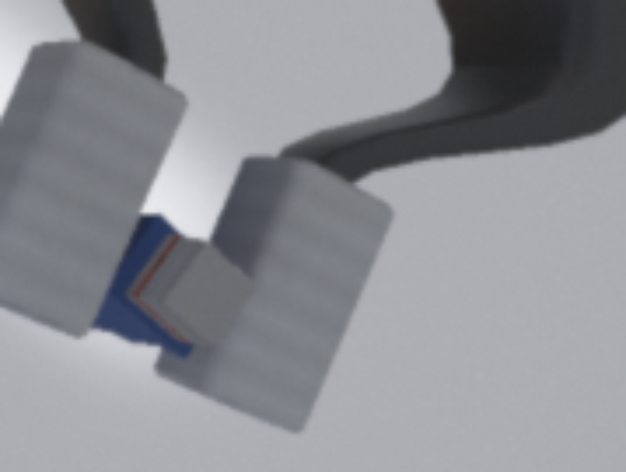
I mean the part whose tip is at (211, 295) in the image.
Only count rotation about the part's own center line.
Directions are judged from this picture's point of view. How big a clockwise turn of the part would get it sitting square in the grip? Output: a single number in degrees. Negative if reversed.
-15
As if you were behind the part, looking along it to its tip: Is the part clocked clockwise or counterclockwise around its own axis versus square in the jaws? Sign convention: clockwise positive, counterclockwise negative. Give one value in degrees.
-15
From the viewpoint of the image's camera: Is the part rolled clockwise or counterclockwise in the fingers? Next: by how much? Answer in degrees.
clockwise, 15°
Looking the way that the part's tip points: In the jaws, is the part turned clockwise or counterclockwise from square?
counterclockwise
